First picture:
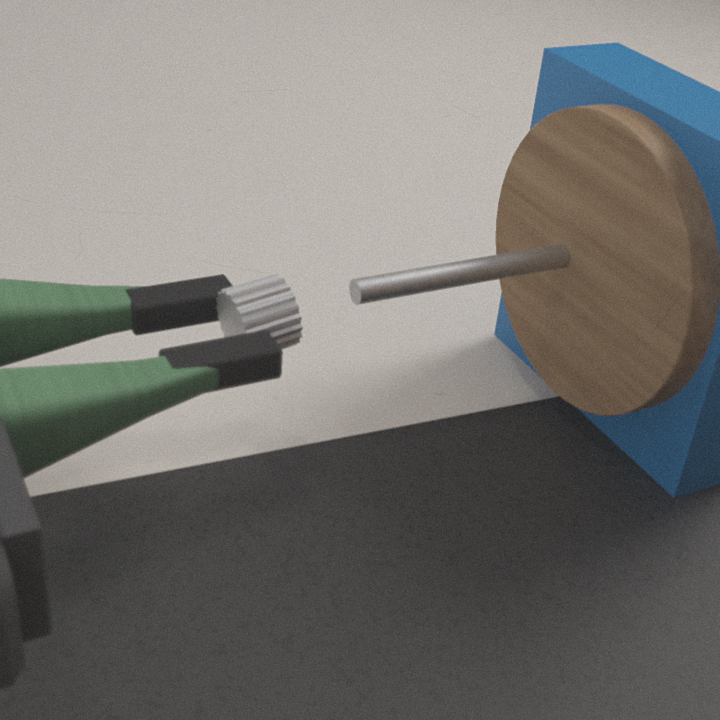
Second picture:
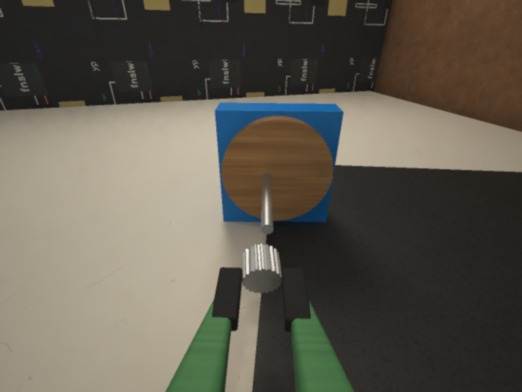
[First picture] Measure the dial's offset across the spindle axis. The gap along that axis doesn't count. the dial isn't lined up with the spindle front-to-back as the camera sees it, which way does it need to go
forward, toward the camera
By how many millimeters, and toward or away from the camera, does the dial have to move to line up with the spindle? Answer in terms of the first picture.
5 mm toward the camera.
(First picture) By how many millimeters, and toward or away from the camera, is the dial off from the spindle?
5 mm away from the camera.
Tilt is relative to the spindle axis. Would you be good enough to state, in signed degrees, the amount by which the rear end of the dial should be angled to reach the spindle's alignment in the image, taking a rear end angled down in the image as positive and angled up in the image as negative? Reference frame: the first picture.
-7°
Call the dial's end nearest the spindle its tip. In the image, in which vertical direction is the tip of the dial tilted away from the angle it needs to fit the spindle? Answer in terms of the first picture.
Up
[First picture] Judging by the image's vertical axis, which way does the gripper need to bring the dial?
Up
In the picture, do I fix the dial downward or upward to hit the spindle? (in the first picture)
Fix it upward in the picture.
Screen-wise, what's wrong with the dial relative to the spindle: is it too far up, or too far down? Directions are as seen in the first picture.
It's too far down on the screen.
